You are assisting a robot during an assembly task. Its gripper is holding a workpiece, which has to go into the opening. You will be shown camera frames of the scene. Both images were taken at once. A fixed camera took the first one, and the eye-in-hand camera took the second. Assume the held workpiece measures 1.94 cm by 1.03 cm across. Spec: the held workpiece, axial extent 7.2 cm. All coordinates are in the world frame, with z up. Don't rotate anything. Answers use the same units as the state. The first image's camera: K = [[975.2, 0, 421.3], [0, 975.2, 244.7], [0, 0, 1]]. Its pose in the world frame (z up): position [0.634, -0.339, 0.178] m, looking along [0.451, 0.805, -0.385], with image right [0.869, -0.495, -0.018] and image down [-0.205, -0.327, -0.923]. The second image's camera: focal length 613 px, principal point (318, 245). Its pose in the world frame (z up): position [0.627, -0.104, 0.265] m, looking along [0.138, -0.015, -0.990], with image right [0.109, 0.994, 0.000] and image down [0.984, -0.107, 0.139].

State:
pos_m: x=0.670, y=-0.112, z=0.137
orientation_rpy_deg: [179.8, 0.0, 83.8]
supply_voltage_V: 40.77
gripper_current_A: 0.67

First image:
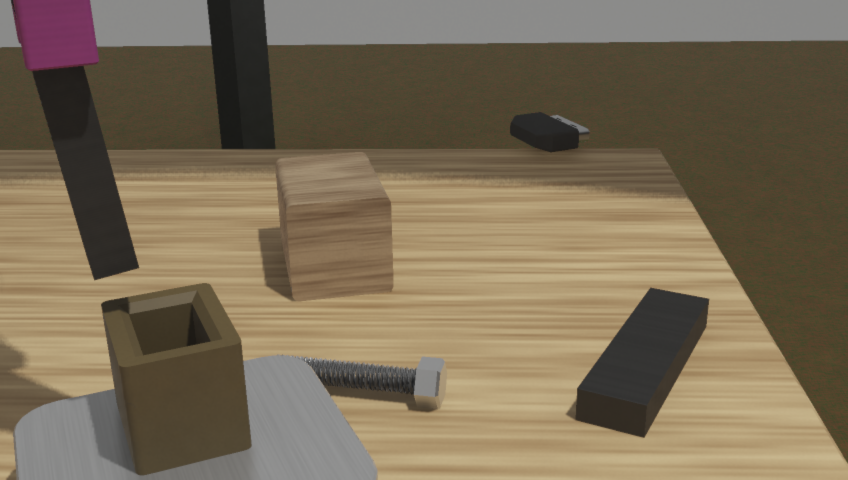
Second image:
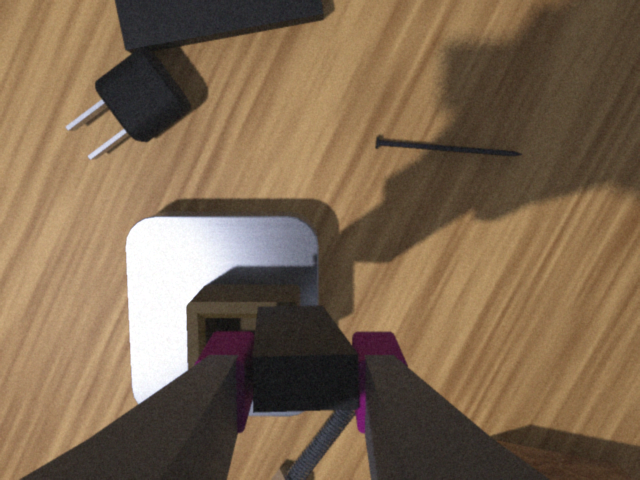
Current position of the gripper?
x=0.670, y=-0.112, z=0.137
